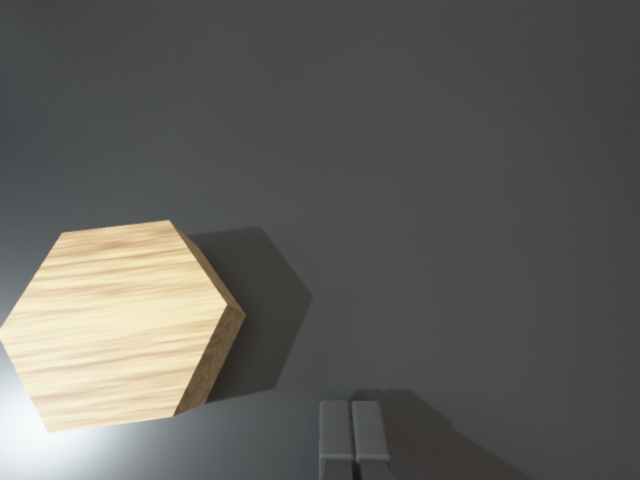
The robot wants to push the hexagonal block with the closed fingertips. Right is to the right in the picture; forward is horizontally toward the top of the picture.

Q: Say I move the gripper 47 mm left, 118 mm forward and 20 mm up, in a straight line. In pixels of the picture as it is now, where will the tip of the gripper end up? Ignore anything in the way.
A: (219, 75)

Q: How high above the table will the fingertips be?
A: 31 mm

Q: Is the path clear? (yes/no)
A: yes
